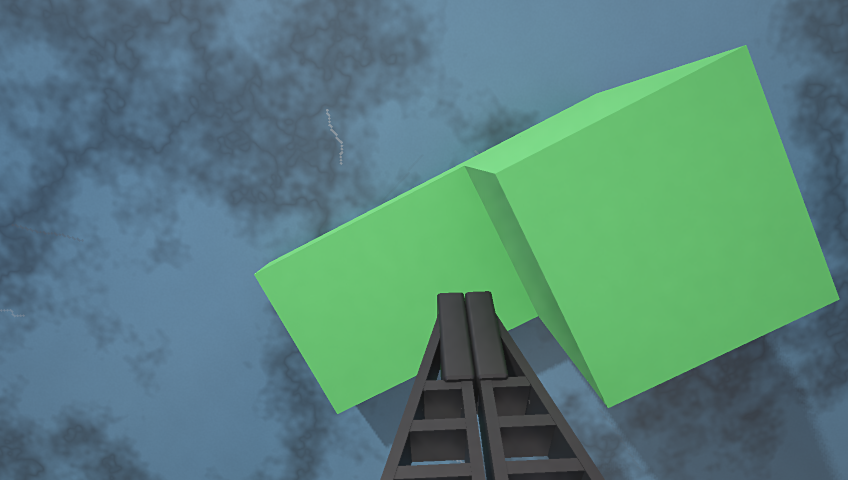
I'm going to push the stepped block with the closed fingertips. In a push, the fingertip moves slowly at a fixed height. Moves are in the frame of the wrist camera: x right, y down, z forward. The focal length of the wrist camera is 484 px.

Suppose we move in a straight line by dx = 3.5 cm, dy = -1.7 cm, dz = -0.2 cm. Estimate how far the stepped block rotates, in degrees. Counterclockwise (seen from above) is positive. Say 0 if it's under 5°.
0

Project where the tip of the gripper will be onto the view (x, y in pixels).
[617, 235]

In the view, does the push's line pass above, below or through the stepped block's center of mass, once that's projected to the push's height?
Through it

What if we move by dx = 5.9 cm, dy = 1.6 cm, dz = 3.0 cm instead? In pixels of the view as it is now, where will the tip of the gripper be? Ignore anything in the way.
[656, 351]

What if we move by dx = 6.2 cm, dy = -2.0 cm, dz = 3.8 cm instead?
[653, 228]

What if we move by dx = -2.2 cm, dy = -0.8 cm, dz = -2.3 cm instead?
[352, 286]
